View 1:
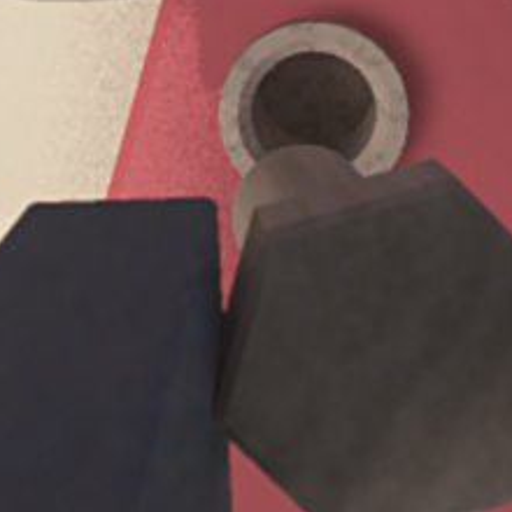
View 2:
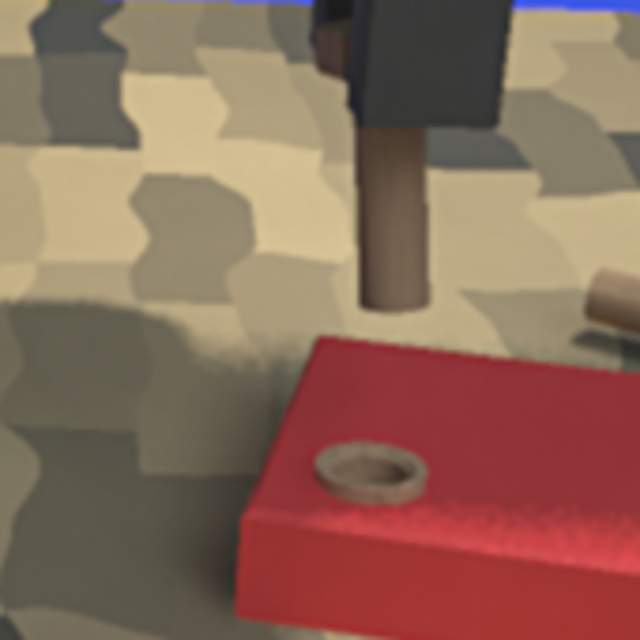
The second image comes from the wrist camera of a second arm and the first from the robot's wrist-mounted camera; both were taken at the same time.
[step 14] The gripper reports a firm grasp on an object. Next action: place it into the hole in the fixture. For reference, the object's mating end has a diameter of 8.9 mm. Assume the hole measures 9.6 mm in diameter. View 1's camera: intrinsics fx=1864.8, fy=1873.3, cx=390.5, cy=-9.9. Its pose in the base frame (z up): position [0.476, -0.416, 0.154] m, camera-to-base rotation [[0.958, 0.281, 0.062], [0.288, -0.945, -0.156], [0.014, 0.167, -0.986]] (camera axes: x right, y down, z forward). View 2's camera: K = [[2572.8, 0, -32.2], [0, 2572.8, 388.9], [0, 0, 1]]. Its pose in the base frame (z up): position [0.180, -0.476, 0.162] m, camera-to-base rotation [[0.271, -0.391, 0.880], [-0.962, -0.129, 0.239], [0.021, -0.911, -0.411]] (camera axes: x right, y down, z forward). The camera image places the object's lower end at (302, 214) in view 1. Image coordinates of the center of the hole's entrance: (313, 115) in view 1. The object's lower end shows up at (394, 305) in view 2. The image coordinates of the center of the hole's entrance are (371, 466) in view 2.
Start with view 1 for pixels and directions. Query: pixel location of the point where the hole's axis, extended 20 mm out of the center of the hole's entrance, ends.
(305, 188)
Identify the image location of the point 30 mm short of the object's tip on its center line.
(383, 337)
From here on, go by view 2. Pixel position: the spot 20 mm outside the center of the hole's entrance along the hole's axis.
(384, 323)
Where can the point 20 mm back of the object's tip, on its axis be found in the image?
(390, 147)
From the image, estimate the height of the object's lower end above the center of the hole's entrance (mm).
23 mm
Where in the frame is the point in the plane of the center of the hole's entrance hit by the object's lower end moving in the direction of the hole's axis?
(379, 467)
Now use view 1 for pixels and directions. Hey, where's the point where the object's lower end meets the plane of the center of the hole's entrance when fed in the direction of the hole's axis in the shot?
(312, 128)
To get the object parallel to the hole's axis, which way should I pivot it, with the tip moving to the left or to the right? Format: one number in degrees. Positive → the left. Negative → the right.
-9
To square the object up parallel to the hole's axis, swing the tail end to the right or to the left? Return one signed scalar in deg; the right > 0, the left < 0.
-9
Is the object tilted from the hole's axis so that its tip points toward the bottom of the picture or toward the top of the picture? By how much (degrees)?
Down, 5°
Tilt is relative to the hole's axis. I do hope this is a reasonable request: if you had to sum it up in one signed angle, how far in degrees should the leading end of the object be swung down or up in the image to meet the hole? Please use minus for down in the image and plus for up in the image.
+5°
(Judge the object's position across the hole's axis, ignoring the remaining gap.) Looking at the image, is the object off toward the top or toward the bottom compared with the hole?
It's off toward the bottom of the image.
